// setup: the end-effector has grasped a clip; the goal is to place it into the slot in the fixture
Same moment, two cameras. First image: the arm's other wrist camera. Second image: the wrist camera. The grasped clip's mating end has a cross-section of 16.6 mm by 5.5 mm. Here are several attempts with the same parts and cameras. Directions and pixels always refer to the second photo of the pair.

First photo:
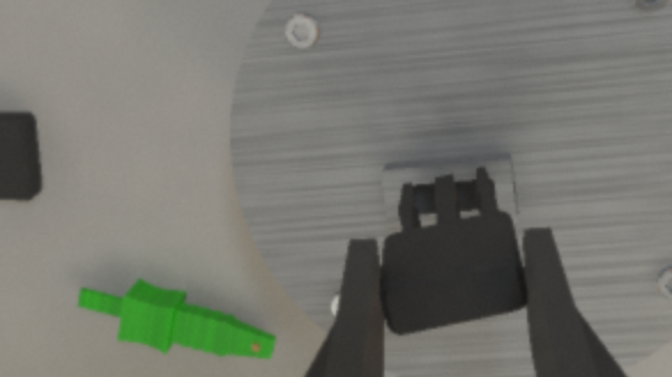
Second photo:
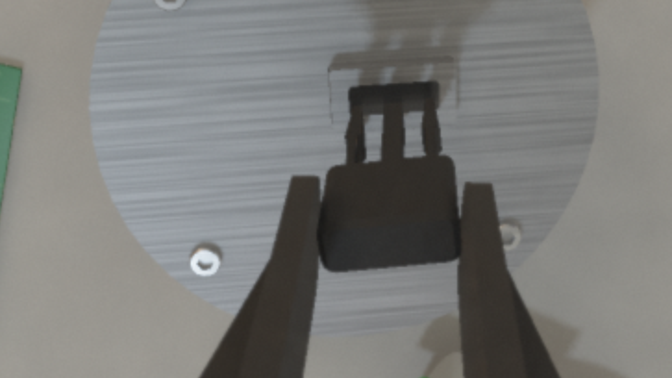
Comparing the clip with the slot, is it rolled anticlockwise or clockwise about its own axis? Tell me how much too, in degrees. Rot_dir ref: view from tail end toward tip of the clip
5° anticlockwise

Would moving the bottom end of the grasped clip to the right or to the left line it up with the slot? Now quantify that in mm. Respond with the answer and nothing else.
1.0 mm right

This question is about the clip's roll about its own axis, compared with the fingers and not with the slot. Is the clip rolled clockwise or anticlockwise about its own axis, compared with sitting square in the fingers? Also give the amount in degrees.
9° anticlockwise

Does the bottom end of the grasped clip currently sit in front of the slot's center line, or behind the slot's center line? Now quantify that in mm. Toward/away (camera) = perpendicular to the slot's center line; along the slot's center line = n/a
2.3 mm behind
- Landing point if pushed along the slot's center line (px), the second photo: [393, 111]

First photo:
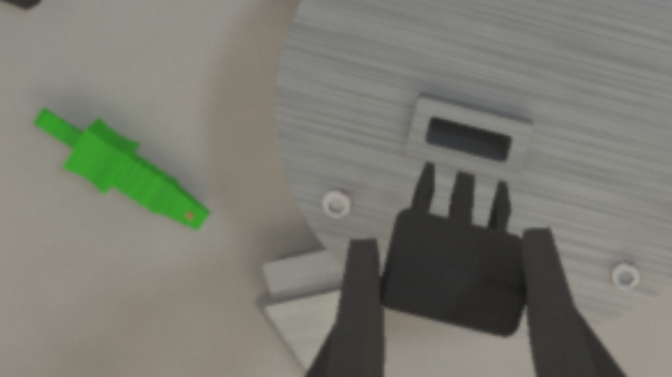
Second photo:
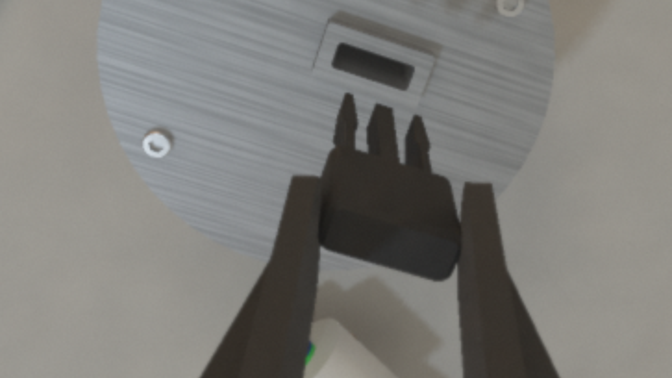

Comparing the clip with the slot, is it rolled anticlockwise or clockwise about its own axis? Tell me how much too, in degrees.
0°

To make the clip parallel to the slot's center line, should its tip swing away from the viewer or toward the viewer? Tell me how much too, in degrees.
0°

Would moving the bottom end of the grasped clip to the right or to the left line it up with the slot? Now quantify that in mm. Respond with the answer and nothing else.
0.2 mm left

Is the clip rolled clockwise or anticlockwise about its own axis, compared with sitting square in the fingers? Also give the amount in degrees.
17° clockwise

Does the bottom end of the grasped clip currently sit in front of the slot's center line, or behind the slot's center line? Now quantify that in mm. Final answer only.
0.0 mm
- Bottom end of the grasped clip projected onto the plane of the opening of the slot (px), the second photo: [374, 67]

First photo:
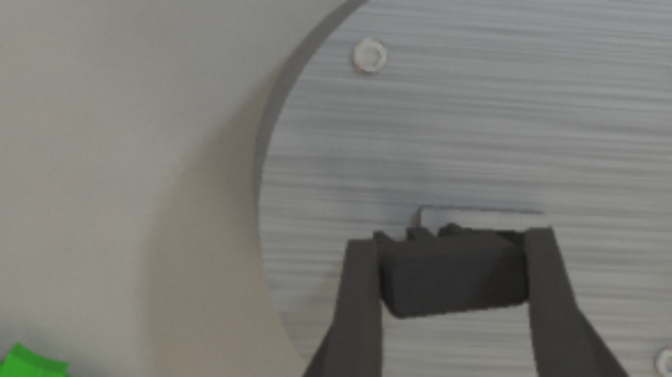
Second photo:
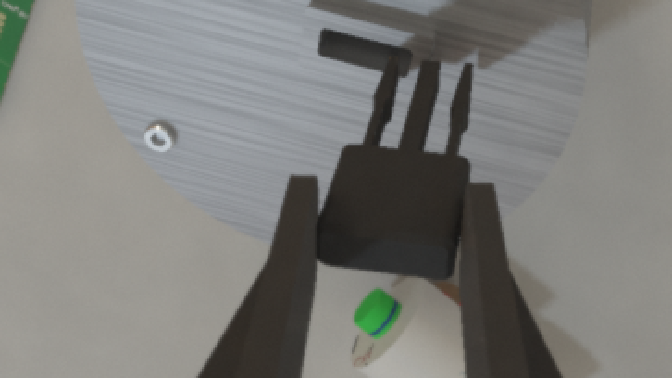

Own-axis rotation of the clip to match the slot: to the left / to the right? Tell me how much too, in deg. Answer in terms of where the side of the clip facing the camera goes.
9° right

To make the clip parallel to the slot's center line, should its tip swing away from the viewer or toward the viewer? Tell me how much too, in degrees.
2° away

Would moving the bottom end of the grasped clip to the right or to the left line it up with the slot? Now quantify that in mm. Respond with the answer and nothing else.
12.4 mm left

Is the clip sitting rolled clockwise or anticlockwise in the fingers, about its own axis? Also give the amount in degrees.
1° anticlockwise
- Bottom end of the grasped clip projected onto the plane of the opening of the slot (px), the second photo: [431, 70]
